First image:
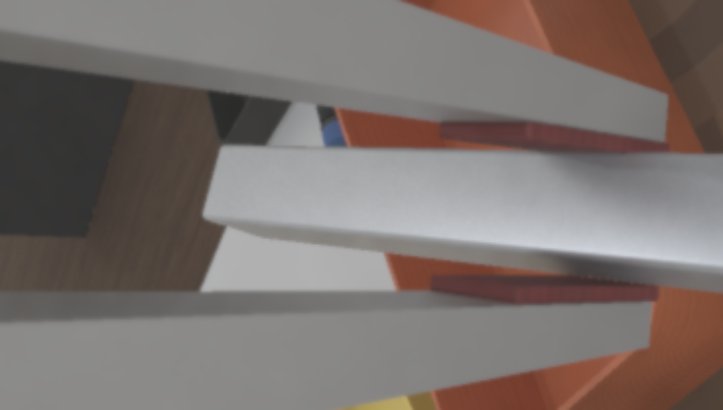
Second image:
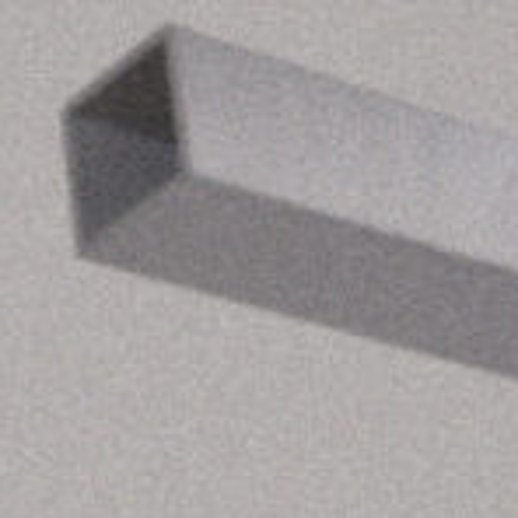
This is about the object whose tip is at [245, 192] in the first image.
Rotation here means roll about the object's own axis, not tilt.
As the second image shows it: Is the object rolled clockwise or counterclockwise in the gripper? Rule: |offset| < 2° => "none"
counterclockwise
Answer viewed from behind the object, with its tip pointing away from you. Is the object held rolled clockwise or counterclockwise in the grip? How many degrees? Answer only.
14° clockwise
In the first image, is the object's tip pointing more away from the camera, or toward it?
away
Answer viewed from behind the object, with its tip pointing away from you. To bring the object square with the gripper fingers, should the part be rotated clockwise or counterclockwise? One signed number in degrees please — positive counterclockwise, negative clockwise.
+14
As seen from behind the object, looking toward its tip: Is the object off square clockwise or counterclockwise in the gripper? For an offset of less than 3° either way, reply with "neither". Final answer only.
clockwise
